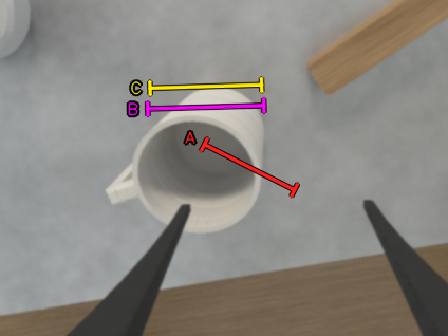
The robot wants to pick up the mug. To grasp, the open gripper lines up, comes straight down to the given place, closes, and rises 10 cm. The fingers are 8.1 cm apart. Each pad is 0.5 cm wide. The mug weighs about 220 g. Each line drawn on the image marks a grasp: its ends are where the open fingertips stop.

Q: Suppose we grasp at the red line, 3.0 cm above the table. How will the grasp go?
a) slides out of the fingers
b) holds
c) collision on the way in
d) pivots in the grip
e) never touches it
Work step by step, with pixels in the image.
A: Open fingertips: (204, 144) and (294, 190)
Way in: clear.
The fingers overlap it by 5.8 cm from their tips.
Width at the pads: 0.3 cm
Once gripped, the pads press on it head-on.
Weight: about 220 g
Center of mass: (203, 150), 4.2 cm horizontally from the middle of where it's gripped
The pads can hold that.
Answer: b
